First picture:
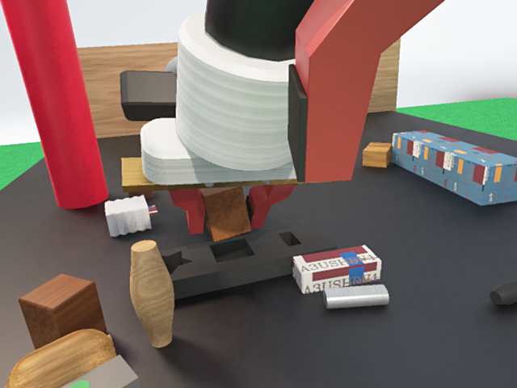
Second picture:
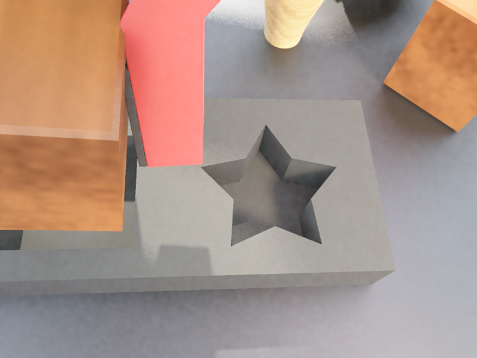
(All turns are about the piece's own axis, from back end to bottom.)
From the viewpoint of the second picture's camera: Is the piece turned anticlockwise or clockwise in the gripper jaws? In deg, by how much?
0.1 degrees clockwise
